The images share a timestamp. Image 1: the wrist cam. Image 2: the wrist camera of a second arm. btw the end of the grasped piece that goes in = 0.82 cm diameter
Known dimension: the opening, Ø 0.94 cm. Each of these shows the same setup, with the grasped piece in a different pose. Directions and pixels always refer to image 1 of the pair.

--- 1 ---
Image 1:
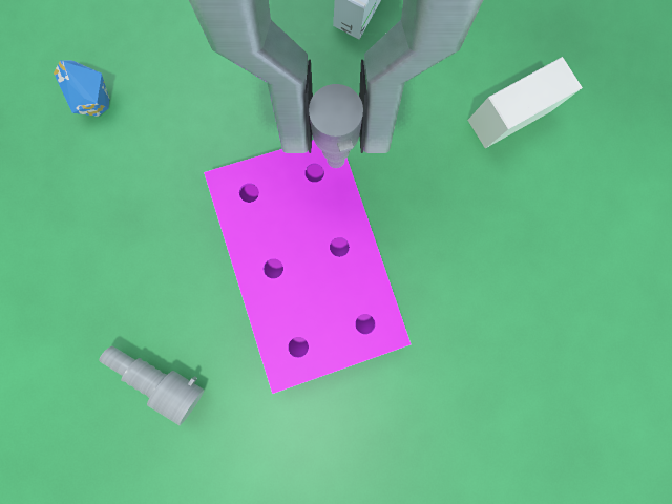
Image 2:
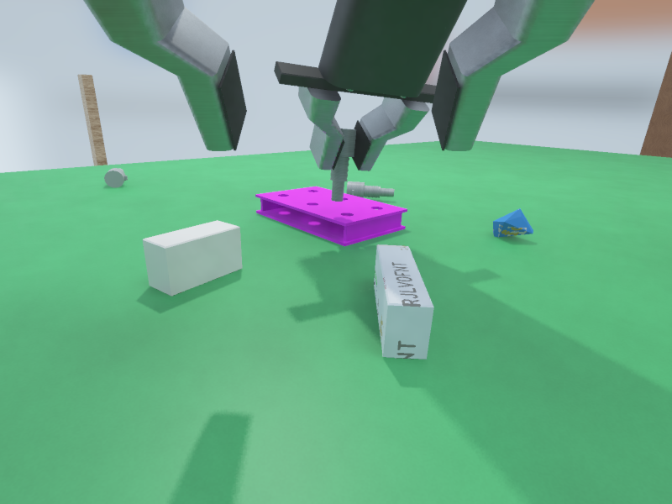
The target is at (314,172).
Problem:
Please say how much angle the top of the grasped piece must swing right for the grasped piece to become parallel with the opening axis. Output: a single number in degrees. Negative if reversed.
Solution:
3
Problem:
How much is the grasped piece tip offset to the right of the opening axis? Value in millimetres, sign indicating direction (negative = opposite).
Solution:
9.5
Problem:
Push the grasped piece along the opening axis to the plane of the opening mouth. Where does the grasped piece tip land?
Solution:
(334,167)
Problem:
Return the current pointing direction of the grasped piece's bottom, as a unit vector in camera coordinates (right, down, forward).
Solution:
[0.00, 0.09, 1.00]

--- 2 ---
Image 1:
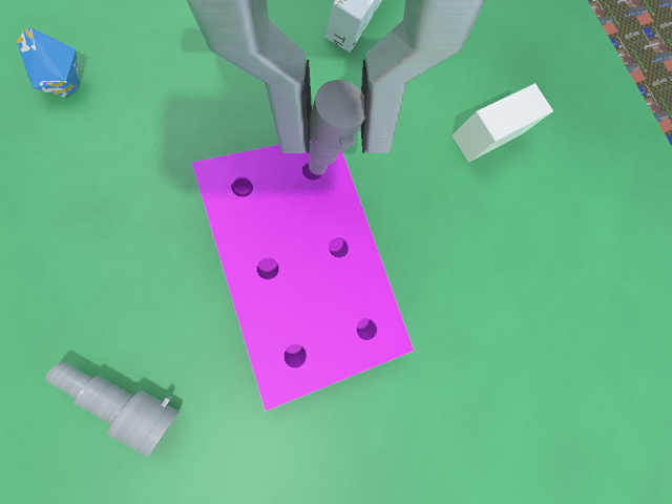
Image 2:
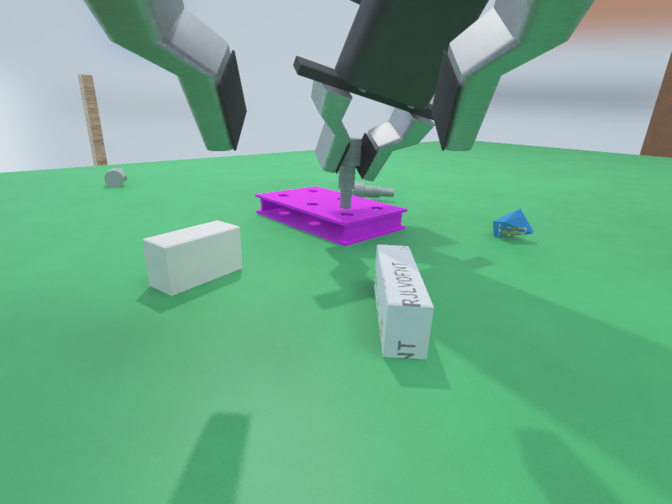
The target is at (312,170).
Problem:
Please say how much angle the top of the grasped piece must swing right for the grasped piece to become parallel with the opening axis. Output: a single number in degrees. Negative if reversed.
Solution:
0
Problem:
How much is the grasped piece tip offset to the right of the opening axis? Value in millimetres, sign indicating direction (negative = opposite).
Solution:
1.6
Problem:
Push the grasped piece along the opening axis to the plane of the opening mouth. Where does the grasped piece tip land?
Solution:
(315,171)
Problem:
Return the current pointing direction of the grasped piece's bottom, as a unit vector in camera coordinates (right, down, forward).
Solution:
[-0.22, 0.21, 0.95]

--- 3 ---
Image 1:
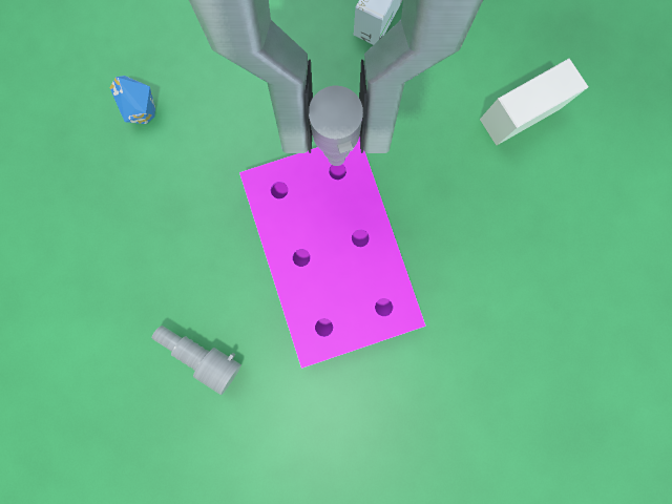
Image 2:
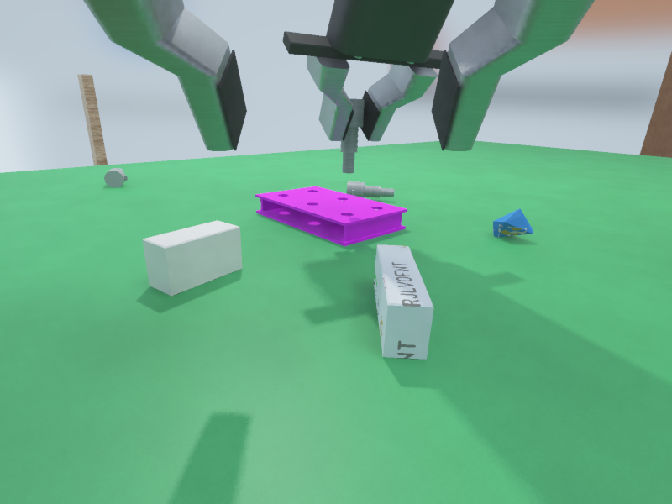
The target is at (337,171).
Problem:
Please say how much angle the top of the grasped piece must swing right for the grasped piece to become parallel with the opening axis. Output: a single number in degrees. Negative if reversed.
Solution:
0
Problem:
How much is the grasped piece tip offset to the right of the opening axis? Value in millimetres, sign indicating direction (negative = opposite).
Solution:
-0.6
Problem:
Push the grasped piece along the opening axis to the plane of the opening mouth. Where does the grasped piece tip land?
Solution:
(336,176)
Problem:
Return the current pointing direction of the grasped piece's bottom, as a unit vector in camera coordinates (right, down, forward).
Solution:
[0.01, 0.05, 1.00]

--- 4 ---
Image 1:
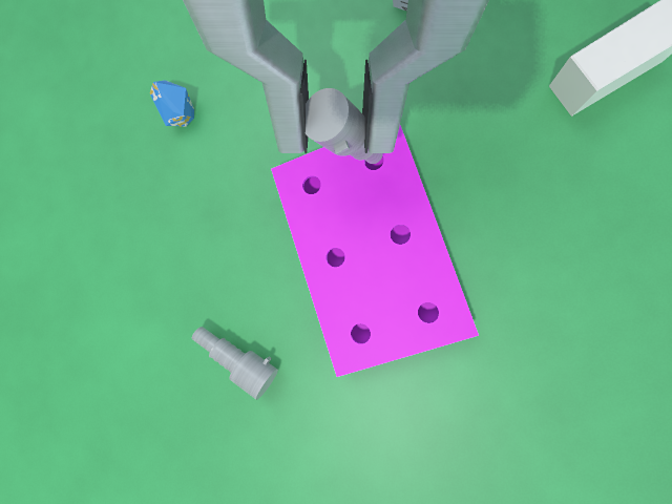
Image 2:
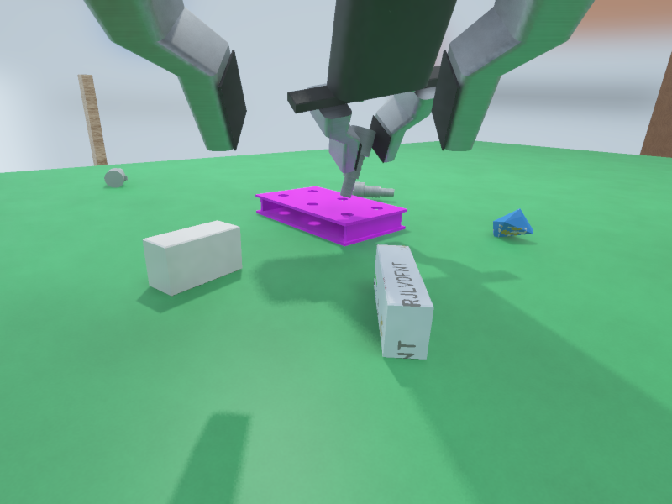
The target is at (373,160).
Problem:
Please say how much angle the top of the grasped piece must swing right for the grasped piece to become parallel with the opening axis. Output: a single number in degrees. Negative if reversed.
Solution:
15
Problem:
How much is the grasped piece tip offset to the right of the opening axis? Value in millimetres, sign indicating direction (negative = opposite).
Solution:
0.8
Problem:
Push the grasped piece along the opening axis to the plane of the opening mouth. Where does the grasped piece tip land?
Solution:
(376,163)
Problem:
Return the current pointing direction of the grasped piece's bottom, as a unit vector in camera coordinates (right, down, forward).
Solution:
[0.44, 0.04, 0.90]

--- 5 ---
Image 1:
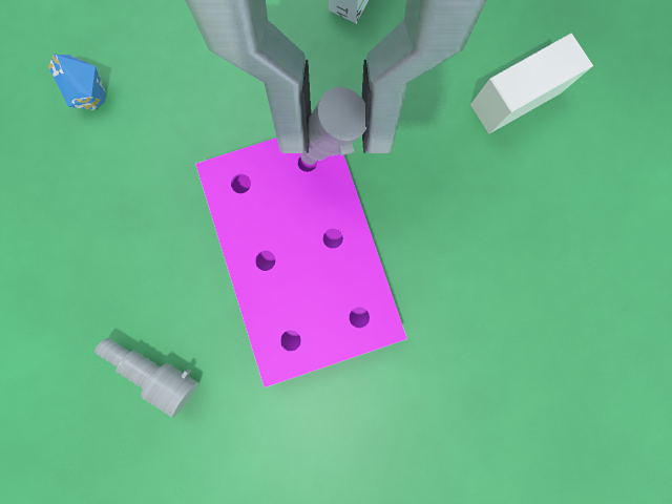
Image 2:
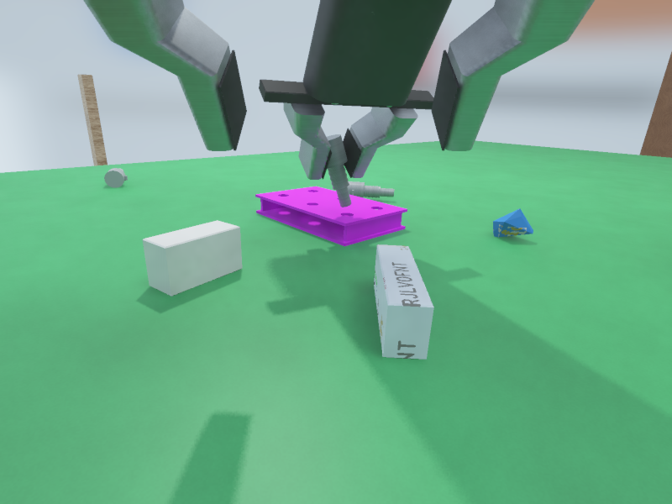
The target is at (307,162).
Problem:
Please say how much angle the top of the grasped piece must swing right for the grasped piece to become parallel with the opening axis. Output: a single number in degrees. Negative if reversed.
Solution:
-17
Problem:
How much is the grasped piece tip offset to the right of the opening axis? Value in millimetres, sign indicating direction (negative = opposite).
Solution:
1.5
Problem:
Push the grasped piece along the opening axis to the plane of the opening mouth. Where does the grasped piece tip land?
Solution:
(310,161)
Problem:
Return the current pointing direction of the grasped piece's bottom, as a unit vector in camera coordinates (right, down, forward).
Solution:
[-0.31, 0.04, 0.95]

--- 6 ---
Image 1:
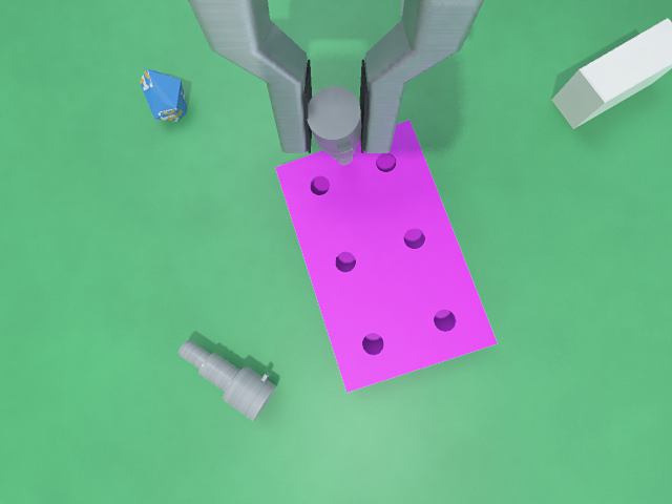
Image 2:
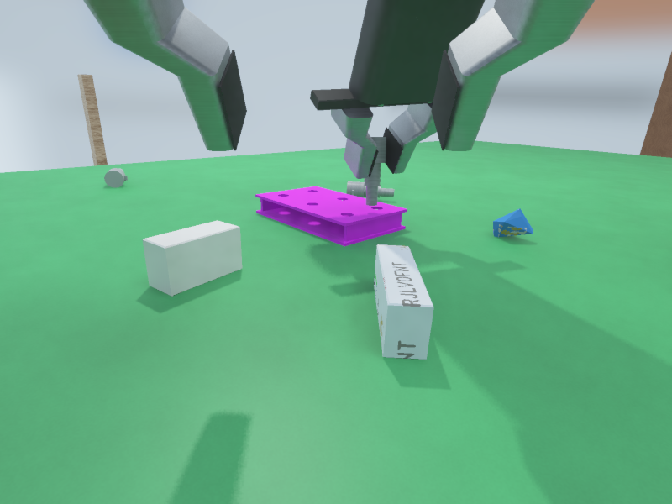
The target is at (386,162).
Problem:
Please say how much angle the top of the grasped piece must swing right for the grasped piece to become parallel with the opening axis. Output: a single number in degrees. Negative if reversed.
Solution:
1
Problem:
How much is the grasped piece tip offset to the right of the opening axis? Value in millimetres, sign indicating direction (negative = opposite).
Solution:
-18.9
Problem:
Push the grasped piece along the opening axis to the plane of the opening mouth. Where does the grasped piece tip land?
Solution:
(345,161)
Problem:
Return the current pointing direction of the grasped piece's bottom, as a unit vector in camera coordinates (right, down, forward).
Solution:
[0.10, 0.04, 0.99]
